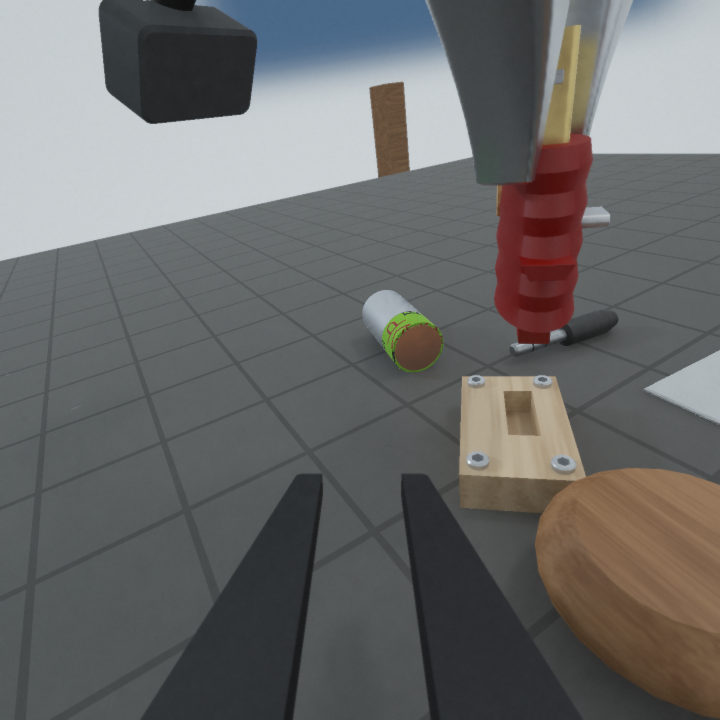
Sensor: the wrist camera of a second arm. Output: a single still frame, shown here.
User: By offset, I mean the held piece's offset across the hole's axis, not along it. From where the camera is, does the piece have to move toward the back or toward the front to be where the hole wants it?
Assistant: front

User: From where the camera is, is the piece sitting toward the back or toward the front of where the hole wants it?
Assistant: back

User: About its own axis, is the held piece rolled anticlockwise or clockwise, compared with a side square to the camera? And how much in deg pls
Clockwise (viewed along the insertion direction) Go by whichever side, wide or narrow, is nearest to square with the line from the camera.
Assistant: anticlockwise, 6°

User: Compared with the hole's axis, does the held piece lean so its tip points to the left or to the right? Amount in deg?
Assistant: left, 1°

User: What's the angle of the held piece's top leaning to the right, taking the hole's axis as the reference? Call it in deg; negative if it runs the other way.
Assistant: 1

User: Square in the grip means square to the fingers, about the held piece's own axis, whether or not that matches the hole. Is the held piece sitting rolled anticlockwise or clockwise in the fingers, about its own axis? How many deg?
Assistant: anticlockwise, 22°

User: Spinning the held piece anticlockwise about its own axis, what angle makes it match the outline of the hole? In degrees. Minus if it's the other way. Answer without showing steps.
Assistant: 2

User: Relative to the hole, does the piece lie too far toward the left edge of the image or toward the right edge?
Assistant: It lies too far toward the right edge.

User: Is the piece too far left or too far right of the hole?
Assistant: right
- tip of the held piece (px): [530, 327]
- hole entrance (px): [520, 411]
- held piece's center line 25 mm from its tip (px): [536, 250]
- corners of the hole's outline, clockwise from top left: [503, 390], [531, 391], [541, 435], [508, 434]
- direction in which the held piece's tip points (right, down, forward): [0.11, 0.87, 0.47]
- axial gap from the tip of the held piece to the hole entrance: 31.6 mm
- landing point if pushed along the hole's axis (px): [525, 407]
